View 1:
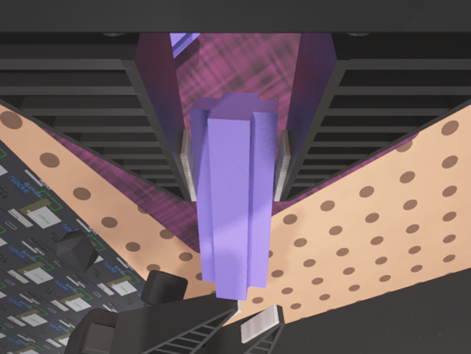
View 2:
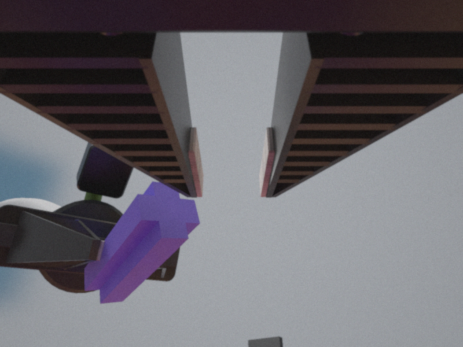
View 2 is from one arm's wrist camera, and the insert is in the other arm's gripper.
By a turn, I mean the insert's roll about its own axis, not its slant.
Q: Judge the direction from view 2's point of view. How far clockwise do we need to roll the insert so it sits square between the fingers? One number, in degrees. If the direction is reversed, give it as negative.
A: 8

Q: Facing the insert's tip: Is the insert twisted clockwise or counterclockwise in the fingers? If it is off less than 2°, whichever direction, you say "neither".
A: counterclockwise

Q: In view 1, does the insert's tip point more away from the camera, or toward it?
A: away

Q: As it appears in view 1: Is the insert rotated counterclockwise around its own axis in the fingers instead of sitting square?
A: no
